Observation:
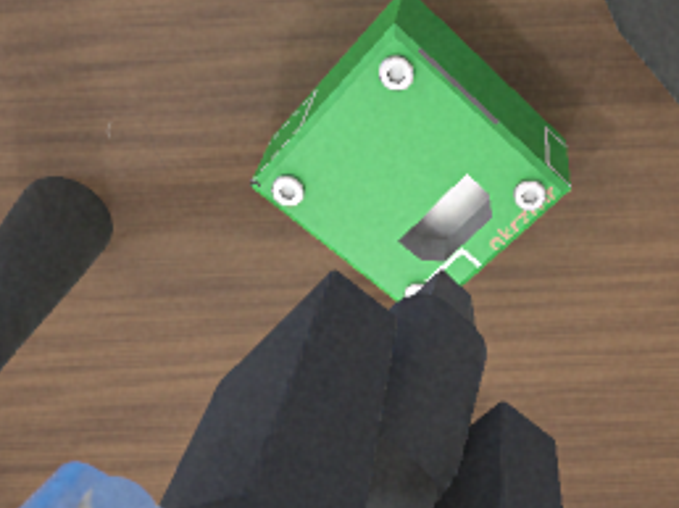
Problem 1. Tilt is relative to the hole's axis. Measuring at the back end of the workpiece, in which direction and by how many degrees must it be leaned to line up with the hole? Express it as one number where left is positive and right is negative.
-7°

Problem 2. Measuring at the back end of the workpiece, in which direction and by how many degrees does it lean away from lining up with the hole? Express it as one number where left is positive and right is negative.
+7°

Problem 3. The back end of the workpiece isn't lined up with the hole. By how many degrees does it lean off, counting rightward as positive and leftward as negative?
-7°

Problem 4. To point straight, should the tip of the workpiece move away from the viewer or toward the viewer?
toward

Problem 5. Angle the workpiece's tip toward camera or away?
toward

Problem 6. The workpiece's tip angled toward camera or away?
away

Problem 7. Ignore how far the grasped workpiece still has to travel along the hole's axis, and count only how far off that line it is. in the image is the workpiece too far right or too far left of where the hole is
too far left

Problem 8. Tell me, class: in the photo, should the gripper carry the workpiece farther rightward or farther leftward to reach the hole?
It should carry it farther rightward.

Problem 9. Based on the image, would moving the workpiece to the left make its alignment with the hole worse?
Yes

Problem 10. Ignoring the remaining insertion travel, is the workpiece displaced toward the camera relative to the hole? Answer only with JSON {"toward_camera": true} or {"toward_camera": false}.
{"toward_camera": true}

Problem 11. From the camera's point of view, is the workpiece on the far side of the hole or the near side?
The near side
